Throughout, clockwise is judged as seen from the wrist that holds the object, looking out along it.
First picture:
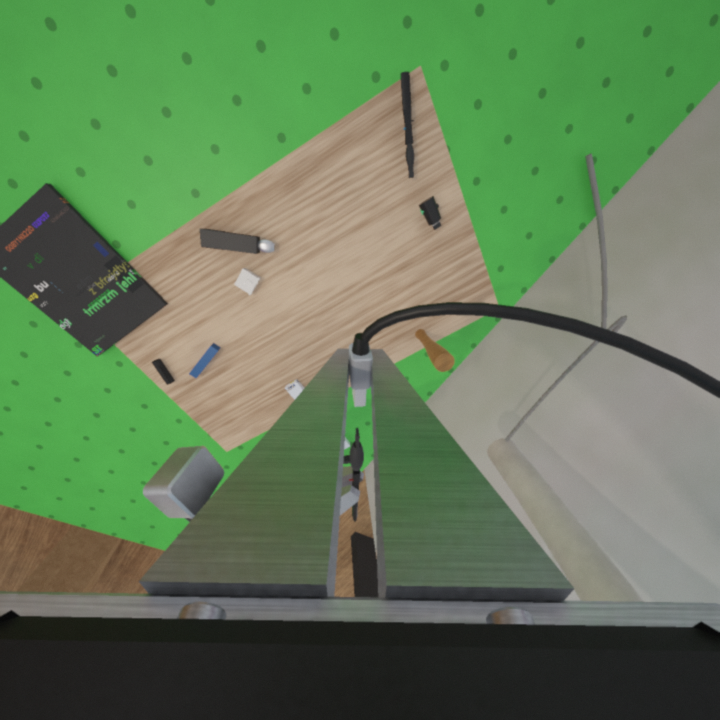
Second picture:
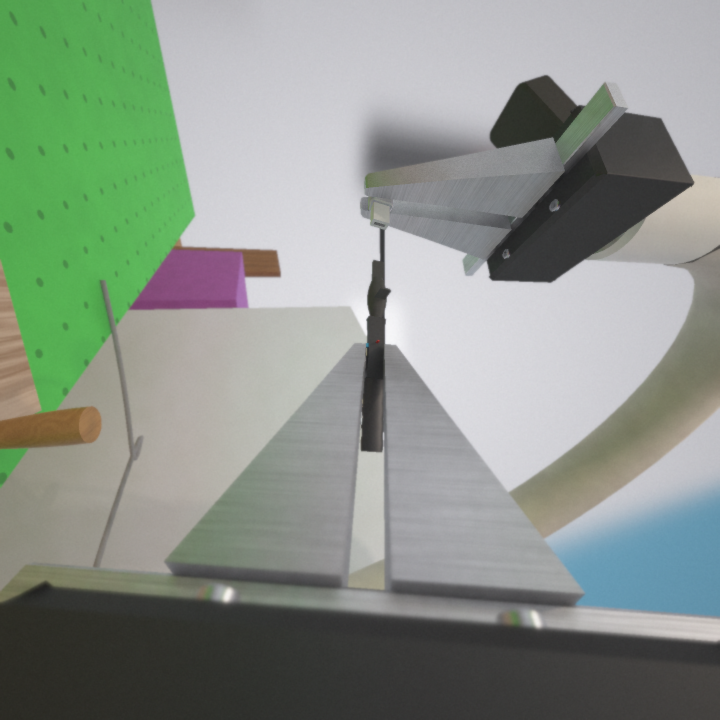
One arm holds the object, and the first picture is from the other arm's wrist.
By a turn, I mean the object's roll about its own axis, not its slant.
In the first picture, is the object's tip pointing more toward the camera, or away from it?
toward
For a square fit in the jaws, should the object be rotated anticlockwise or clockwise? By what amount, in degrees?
anticlockwise, 19°
